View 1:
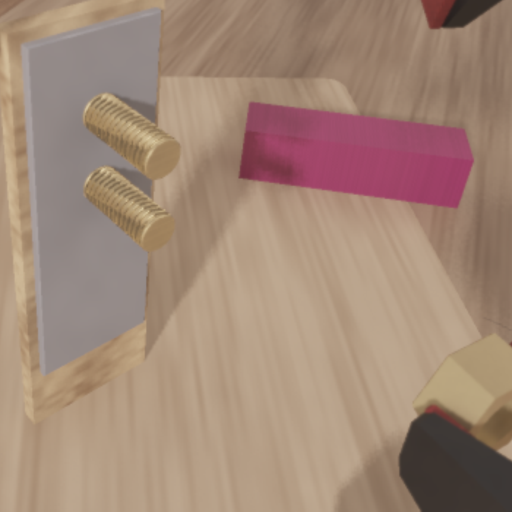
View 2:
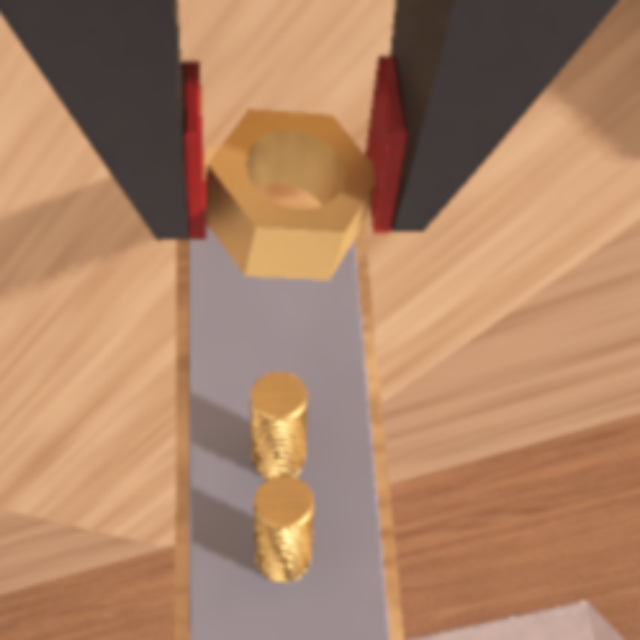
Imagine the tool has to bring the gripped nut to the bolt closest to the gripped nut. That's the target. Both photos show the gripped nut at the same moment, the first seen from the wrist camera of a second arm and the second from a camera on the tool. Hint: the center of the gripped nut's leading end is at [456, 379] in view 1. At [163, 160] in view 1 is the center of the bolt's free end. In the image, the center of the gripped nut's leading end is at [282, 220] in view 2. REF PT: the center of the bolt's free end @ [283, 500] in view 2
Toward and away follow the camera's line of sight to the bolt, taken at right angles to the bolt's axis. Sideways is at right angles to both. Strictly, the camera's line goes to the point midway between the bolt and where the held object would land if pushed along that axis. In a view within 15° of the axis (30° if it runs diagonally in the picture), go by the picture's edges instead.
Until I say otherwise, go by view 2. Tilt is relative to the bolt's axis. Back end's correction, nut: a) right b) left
b
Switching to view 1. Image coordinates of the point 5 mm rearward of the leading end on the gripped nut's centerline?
[482, 404]
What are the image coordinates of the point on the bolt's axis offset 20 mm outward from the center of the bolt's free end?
[229, 209]
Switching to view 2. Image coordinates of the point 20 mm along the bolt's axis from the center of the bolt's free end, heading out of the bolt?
[284, 440]
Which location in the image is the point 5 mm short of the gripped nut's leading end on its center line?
[289, 191]
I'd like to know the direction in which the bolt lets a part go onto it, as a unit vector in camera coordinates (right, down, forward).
[0.01, 0.49, 0.87]
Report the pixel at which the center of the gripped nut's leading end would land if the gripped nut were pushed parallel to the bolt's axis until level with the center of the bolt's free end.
[280, 499]
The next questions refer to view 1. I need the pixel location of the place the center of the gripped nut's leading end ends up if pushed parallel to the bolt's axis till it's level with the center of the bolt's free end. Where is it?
[165, 160]
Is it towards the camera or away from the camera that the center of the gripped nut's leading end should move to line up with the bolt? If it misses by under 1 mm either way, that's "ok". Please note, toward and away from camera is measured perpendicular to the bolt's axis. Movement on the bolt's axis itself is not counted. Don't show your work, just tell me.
ok
